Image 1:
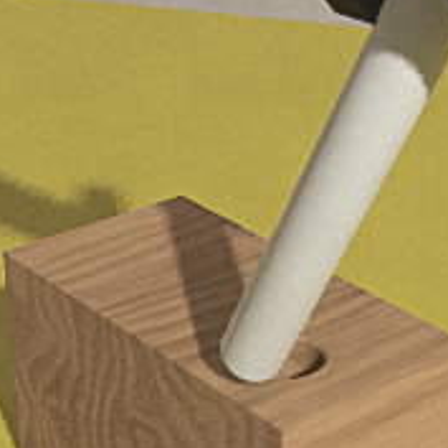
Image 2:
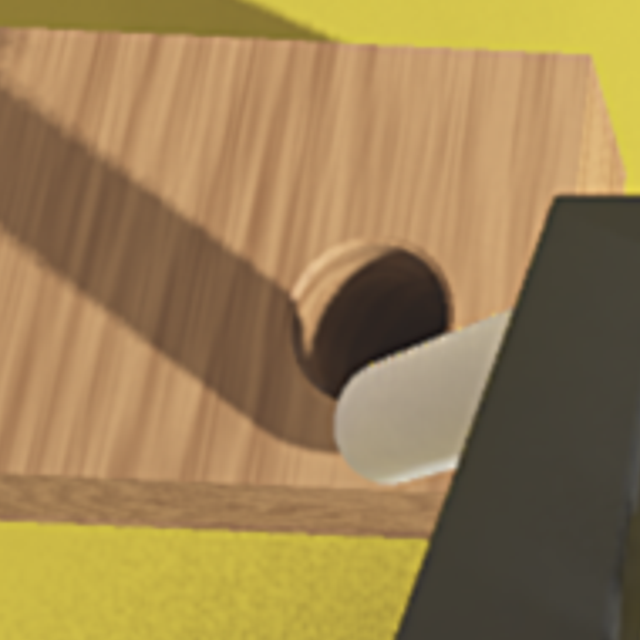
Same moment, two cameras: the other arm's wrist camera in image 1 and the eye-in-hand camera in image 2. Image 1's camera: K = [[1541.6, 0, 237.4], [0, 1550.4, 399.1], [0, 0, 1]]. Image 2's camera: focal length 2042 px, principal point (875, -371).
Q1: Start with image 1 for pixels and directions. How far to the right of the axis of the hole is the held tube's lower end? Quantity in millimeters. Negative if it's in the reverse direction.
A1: -4
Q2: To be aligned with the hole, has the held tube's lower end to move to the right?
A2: yes
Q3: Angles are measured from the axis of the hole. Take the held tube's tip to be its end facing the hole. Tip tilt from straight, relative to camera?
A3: 23° away from the camera.
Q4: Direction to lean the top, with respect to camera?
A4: Away from the camera.
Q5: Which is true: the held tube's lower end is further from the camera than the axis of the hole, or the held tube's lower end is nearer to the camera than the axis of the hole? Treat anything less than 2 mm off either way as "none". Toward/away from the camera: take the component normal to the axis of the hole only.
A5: nearer
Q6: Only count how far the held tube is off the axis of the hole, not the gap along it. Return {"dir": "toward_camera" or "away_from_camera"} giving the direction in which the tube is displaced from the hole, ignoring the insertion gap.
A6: {"dir": "toward_camera"}
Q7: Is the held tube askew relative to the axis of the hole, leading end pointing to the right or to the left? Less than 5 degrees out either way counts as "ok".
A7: left
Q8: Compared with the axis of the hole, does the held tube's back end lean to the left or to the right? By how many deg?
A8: right, 18 degrees
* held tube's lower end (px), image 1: (249, 357)
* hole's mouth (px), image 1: (279, 355)
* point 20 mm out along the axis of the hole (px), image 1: (280, 220)
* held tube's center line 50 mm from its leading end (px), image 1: (390, 82)
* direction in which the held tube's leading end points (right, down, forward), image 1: [-0.30, 0.56, 0.77]
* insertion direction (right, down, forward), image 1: [0.00, 0.86, 0.51]
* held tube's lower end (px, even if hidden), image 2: (387, 422)
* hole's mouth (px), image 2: (368, 321)
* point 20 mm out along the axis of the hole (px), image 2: (316, 266)
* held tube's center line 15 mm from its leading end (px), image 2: (456, 399)
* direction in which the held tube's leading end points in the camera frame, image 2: [-0.51, 0.40, 0.76]
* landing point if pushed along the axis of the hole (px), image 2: (396, 430)
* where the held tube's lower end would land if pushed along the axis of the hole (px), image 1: (249, 383)
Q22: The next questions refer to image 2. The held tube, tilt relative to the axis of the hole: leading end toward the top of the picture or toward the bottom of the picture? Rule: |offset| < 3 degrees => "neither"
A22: neither
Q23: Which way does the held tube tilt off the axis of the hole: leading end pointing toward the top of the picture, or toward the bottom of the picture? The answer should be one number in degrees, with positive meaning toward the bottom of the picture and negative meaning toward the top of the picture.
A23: -1
